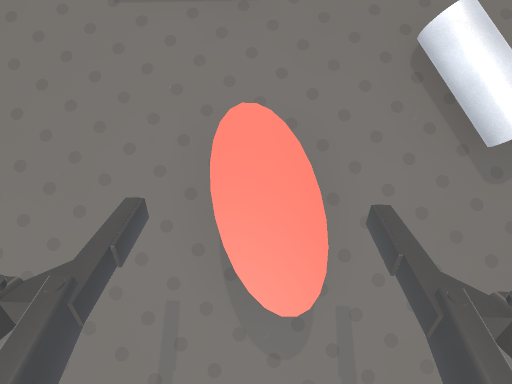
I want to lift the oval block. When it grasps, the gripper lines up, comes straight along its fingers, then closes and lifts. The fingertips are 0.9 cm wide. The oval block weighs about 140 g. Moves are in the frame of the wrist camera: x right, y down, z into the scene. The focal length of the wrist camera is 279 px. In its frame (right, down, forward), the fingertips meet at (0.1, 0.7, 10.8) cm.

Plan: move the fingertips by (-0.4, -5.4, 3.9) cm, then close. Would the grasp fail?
Yes.

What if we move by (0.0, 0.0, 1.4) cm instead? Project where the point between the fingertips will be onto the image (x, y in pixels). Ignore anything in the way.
(257, 208)

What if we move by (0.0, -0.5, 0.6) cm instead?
(256, 197)

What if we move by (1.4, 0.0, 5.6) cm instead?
(281, 204)
